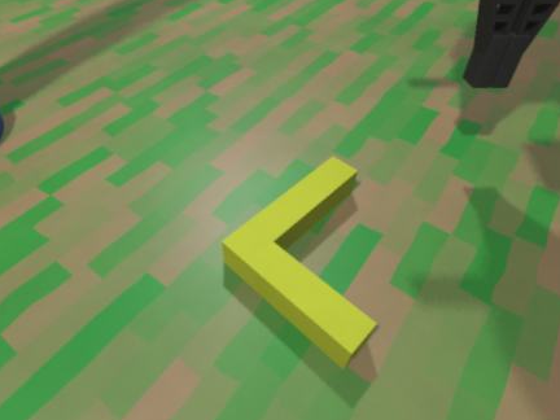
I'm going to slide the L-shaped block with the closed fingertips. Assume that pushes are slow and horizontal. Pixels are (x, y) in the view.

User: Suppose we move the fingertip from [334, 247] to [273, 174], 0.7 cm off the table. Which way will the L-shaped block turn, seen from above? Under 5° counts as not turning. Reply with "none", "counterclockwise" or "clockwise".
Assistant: counterclockwise
